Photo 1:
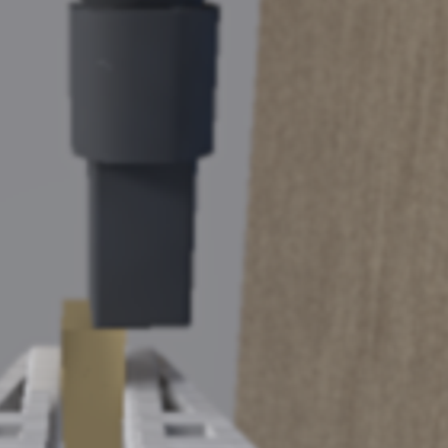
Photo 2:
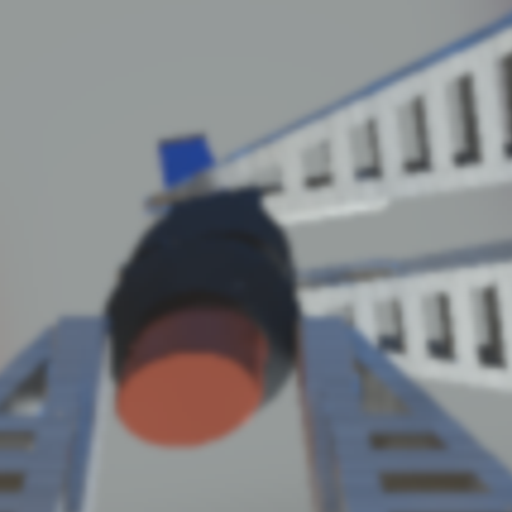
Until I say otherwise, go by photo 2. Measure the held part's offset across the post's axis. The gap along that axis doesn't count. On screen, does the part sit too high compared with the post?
Yes
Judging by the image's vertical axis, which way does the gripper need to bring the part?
Down
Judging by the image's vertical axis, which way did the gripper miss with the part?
Up
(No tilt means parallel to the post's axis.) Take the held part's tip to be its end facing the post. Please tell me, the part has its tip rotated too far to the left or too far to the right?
Too far to the right.
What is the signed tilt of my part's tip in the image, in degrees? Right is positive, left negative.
6°
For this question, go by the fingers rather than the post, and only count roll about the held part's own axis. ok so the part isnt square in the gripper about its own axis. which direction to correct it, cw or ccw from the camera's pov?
cw
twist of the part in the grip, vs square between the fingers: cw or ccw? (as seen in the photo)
ccw
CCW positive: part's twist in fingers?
+13°
